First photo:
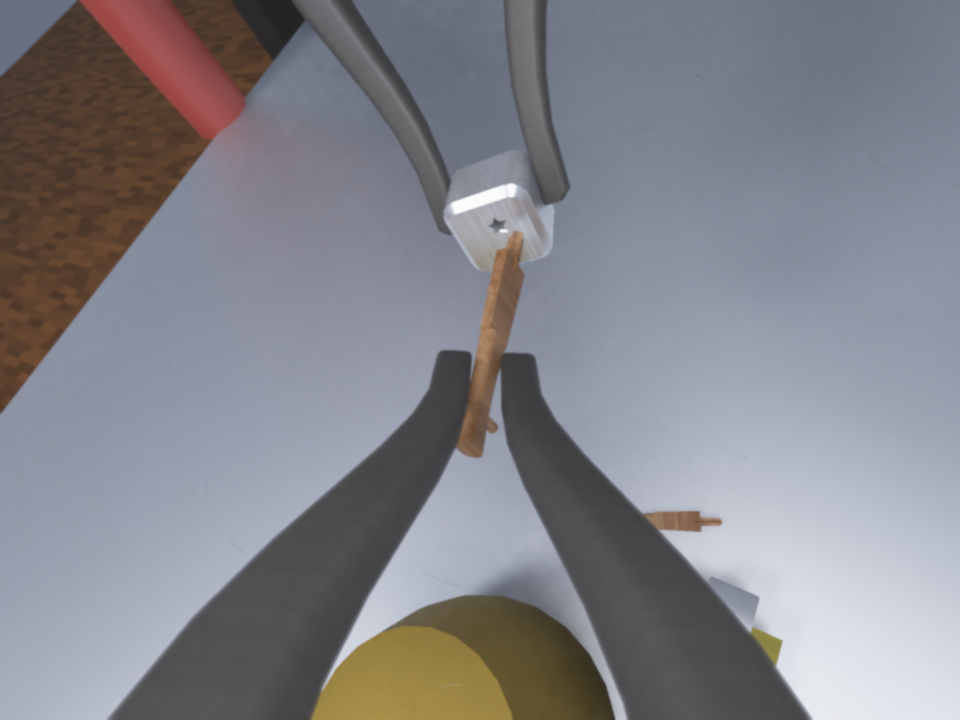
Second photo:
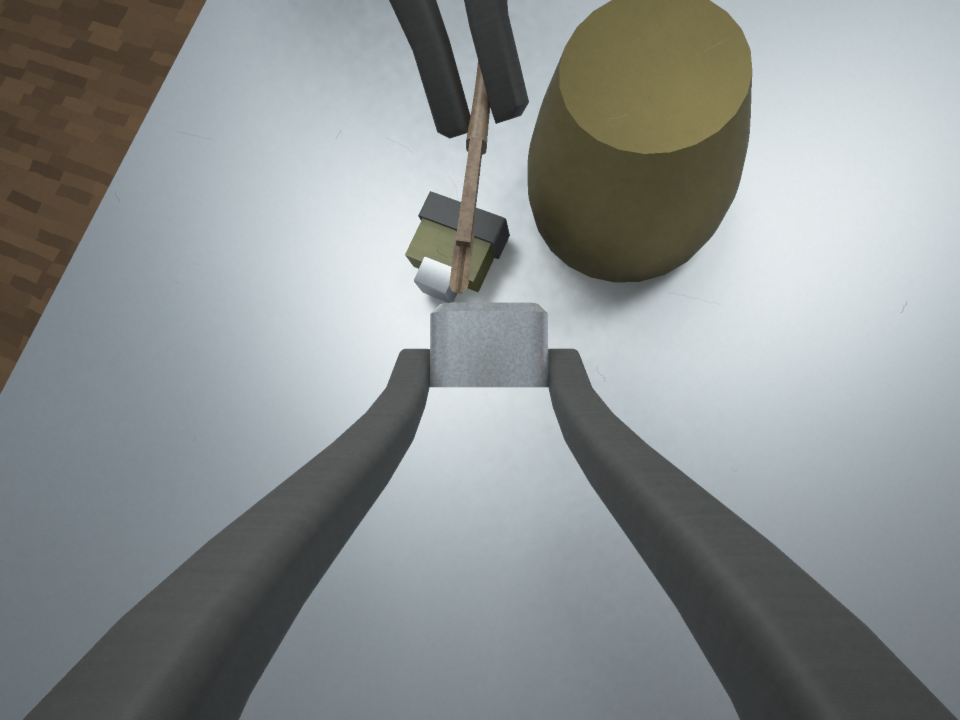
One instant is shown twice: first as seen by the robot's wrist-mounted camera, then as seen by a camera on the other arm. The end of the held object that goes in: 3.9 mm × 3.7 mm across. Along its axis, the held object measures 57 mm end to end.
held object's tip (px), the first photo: (517, 233)
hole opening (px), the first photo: (497, 226)
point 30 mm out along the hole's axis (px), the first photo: (485, 317)
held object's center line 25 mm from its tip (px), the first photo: (498, 316)
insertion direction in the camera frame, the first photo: [0.11, -0.80, 0.59]
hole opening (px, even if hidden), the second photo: (482, 307)
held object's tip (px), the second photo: (457, 292)
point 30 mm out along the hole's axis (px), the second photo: (482, 161)
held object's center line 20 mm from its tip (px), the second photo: (469, 197)
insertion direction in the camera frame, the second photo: [0.00, 1.00, -0.04]
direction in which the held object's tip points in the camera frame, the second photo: [-0.12, 0.99, -0.08]
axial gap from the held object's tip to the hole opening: 3.4 mm
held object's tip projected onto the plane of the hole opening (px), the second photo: (457, 308)
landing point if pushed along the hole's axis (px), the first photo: (518, 224)
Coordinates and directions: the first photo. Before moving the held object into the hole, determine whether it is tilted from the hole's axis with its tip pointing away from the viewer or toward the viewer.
toward
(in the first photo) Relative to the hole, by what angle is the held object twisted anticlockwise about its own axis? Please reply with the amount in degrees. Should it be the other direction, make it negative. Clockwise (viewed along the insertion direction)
1
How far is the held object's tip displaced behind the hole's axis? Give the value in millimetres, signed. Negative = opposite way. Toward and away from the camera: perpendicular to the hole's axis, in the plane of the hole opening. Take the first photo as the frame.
-1.2
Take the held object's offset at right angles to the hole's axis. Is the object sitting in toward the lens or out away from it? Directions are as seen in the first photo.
in
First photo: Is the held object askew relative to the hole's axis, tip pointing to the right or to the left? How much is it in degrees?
5° right
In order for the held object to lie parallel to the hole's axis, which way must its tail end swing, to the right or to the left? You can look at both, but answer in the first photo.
right
